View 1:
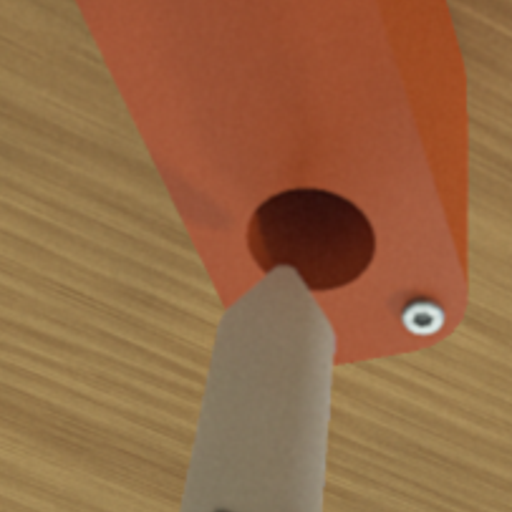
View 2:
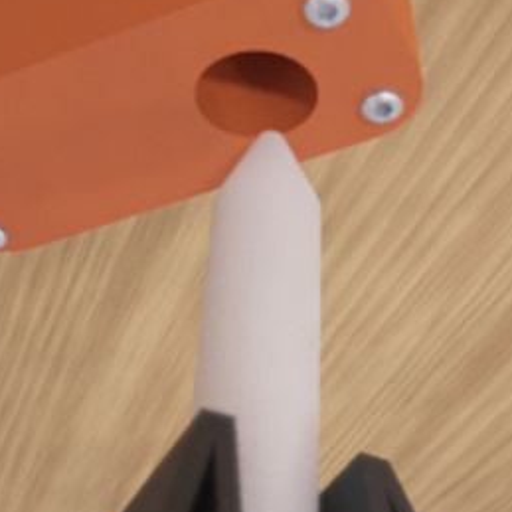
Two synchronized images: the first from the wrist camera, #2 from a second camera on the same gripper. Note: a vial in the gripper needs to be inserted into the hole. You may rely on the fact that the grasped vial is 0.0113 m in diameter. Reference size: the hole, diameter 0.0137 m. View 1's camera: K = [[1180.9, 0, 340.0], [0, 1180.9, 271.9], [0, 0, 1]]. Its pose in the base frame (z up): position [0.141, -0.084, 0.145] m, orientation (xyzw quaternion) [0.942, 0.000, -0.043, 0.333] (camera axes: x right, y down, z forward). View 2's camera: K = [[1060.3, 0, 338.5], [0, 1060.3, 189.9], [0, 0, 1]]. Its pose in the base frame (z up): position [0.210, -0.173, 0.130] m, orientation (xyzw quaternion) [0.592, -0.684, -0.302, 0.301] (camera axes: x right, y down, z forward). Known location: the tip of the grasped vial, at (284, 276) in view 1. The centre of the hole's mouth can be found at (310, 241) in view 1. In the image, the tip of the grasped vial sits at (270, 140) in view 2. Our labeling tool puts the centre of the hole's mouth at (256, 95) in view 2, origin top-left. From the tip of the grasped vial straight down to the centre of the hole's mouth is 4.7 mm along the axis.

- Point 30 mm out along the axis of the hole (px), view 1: (276, 453)
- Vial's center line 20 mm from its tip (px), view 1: (265, 409)
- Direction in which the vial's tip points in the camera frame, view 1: [0.04, -0.59, 0.81]
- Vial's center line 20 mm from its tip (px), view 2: (262, 288)
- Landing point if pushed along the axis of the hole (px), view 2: (270, 109)
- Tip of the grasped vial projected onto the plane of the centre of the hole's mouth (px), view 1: (289, 248)
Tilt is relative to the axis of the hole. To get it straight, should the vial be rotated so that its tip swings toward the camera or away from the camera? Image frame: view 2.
Toward the camera
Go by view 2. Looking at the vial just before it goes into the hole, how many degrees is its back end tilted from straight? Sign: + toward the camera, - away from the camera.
+2°
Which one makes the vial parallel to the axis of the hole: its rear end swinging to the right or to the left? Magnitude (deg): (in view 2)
3 degrees right
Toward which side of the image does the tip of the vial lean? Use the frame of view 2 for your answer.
Right
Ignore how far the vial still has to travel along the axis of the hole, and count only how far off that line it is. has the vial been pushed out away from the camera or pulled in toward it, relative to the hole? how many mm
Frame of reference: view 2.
pushed out away from the camera, 2.1 mm
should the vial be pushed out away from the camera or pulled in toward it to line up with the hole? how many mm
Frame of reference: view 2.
pulled in toward the camera, 2.1 mm
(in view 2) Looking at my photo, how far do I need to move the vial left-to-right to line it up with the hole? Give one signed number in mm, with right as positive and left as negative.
-1.5 mm
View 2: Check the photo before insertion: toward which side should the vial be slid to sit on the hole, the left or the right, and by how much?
The left, 1.5 mm
